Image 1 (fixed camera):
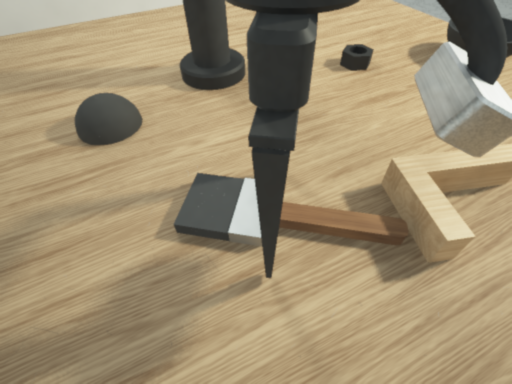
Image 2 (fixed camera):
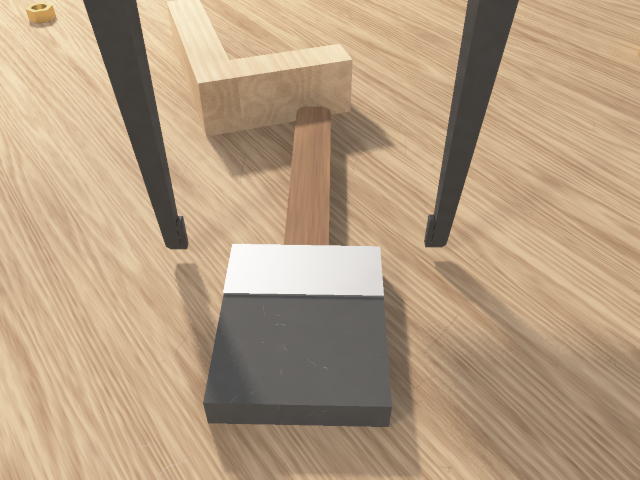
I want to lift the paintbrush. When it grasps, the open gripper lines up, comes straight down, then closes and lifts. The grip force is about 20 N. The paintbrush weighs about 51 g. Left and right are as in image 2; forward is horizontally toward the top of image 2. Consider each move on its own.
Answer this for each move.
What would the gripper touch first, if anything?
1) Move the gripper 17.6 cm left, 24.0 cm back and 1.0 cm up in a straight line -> The paintbrush
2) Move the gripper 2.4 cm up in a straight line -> Nothing
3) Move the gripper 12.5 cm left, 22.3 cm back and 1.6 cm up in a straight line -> The paintbrush
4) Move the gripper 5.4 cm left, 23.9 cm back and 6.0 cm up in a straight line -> Nothing
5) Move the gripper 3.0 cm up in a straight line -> Nothing
